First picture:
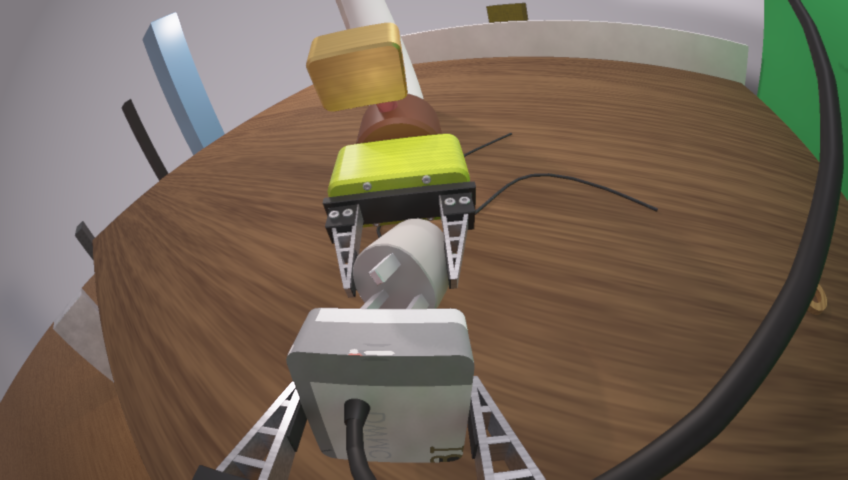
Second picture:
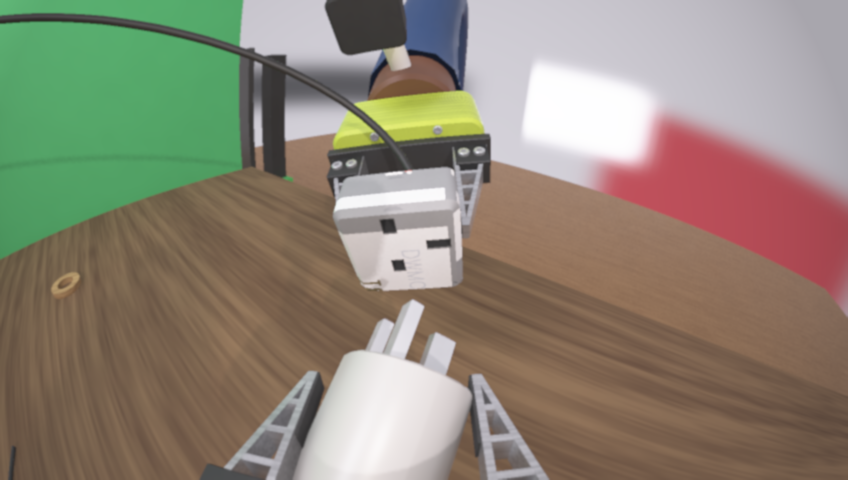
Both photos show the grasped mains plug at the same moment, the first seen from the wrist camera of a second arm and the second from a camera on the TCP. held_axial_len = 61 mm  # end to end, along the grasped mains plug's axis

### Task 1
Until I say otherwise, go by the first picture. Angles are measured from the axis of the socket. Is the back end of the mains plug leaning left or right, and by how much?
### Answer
Right, 18°

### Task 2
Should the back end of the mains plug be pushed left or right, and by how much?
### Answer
Left, 18°

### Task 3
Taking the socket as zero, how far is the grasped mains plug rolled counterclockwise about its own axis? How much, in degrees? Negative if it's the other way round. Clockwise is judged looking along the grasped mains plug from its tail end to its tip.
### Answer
-36

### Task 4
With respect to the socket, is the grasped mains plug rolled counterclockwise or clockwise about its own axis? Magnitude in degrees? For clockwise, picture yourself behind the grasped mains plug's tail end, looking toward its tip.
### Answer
36° clockwise

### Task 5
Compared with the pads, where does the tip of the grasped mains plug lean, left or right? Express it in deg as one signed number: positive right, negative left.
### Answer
-18

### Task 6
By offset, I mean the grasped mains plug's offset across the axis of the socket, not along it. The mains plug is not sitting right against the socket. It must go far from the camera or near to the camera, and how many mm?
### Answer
Near to the camera, by 4 mm.

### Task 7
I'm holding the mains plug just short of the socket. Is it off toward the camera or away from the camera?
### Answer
It's off away from the camera.
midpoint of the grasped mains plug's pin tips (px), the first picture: (375, 308)
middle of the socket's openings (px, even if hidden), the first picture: (367, 354)
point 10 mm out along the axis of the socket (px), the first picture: (371, 335)
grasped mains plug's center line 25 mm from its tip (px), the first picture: (398, 282)
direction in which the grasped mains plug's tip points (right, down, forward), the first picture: [-0.31, 0.30, -0.90]
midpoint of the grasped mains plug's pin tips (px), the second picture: (424, 327)
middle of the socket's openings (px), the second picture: (418, 245)
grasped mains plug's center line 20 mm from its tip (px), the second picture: (402, 384)
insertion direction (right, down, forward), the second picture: [0.01, -0.71, 0.70]
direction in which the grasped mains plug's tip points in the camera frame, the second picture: [0.32, -0.73, 0.61]
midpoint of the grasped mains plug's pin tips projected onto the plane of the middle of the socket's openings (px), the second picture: (424, 252)
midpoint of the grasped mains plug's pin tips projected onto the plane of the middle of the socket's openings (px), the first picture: (363, 363)
